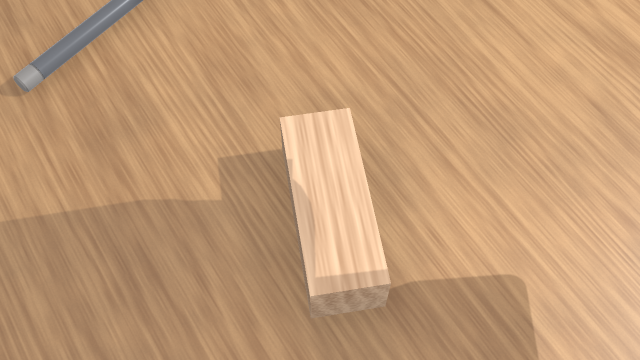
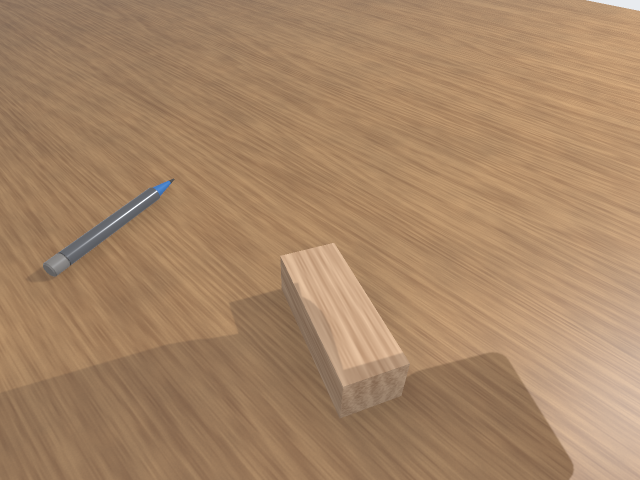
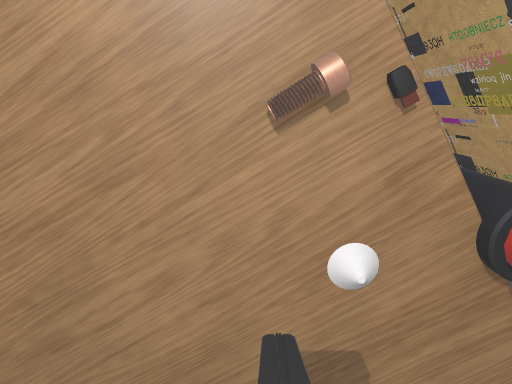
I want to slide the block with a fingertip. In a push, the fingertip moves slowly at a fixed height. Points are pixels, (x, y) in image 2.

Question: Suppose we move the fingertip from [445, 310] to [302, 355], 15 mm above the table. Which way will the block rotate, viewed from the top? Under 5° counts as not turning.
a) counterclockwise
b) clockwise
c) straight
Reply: b
